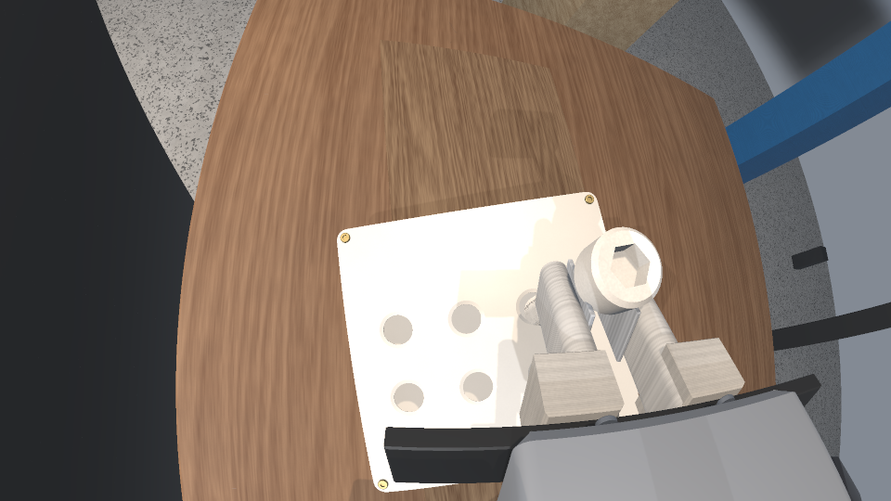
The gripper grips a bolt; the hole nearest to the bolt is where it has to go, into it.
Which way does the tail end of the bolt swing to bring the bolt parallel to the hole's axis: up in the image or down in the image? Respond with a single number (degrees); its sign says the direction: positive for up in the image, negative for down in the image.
-3
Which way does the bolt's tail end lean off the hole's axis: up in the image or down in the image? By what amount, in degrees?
up, 3 degrees
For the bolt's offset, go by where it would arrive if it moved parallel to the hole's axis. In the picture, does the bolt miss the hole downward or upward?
It misses downward in the picture.
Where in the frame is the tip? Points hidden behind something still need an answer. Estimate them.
(538, 311)
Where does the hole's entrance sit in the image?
(533, 306)
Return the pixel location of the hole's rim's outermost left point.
(519, 306)
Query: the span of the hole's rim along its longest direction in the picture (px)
29 px
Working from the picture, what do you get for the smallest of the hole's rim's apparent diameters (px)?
28 px
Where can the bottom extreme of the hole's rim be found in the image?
(534, 321)
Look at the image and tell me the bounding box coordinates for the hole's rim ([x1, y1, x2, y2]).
[519, 292, 547, 321]
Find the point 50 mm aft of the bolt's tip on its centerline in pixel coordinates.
(571, 295)
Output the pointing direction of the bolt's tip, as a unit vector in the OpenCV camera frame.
[-0.05, 0.29, 0.95]
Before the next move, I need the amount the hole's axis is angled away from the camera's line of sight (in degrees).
13 degrees
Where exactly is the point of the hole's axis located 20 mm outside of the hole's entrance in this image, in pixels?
(541, 303)
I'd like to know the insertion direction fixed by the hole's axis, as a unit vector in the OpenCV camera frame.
[0.01, 0.24, 0.97]
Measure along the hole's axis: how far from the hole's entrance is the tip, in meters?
Unclear when looking along the axis: roughly 0.0080 to 0.0320 m. A side view would help.
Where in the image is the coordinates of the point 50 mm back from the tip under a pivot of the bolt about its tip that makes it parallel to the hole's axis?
(565, 302)
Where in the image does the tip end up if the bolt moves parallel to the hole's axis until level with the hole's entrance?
(531, 313)
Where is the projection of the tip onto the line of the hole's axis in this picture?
(540, 303)
